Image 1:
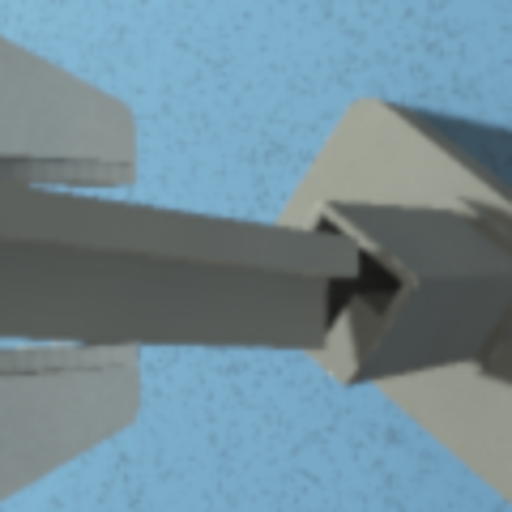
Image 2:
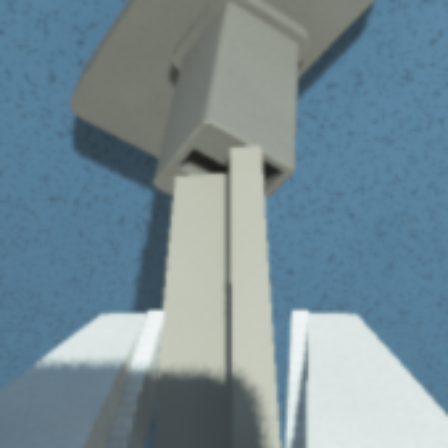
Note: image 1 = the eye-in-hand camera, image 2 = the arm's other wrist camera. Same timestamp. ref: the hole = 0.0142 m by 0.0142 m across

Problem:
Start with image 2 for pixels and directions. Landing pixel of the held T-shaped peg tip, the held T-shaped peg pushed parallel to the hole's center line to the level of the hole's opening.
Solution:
[221, 173]

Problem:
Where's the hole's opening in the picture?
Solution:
[222, 178]

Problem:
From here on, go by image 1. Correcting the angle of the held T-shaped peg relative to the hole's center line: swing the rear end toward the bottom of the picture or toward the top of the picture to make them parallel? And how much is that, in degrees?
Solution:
down, 5.4 deg

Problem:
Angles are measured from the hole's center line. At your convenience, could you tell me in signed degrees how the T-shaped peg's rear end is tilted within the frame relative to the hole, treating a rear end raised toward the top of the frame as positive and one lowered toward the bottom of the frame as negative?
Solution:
+5.4°

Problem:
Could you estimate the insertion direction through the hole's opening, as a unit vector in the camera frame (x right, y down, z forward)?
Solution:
[0.33, -0.01, 0.94]

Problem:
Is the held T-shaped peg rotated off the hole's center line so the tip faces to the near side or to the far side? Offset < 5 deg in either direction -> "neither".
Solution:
near side

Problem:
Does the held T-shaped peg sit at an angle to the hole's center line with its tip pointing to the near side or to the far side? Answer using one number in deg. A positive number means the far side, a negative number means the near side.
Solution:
-7.4

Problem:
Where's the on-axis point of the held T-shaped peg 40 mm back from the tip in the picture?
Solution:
[65, 272]

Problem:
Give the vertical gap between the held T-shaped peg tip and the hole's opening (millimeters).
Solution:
2.7 mm

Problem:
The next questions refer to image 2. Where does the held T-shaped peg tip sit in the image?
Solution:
[220, 184]

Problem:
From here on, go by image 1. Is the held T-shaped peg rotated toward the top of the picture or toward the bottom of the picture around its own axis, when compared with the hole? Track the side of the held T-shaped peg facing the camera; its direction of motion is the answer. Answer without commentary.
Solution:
up

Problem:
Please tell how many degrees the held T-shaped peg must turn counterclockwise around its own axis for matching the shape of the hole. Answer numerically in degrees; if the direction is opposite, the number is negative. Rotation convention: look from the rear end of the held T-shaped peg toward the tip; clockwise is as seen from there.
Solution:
-37.9

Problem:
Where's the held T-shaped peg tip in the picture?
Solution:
[314, 294]

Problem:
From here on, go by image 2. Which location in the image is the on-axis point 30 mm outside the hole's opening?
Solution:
[204, 325]

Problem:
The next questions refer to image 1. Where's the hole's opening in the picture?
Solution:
[332, 293]

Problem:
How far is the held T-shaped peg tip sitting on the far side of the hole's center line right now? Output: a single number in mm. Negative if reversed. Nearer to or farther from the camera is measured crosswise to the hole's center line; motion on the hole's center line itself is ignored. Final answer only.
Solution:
1.0

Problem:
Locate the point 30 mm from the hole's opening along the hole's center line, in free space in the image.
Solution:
[190, 302]

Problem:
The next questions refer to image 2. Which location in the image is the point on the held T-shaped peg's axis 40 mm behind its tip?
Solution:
[218, 373]

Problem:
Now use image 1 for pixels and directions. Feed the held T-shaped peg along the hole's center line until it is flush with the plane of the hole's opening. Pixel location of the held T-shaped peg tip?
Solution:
[325, 294]

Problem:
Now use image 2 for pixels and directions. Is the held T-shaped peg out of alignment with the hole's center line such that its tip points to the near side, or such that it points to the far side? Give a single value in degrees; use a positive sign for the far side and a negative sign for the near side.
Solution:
8.4

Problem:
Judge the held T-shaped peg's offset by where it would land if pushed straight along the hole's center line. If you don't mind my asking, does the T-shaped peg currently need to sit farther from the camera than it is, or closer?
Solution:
farther

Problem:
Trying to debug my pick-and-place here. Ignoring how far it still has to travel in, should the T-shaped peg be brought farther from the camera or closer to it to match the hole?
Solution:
Farther

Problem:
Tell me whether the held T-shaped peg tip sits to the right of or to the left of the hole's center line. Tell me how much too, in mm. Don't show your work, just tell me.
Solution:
left, 0.3 mm
